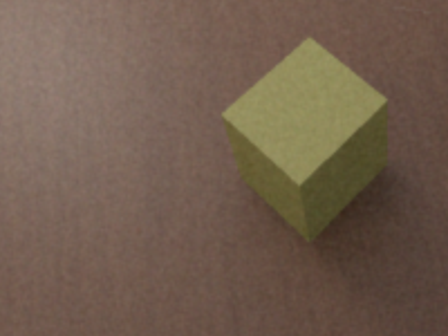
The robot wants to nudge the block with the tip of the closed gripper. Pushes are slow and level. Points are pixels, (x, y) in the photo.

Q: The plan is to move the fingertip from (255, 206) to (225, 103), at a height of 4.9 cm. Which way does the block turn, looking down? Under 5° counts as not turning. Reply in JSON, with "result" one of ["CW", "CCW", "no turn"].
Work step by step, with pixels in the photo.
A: In the photo, it goes mostly up.
The center of mass is at (309, 141). Projected to the push's height, it's at (306, 115).
The push's line passes left of the center of mass.
Pushing up, left of the center of mass, turns it clockwise.
Answer: {"result": "CW"}
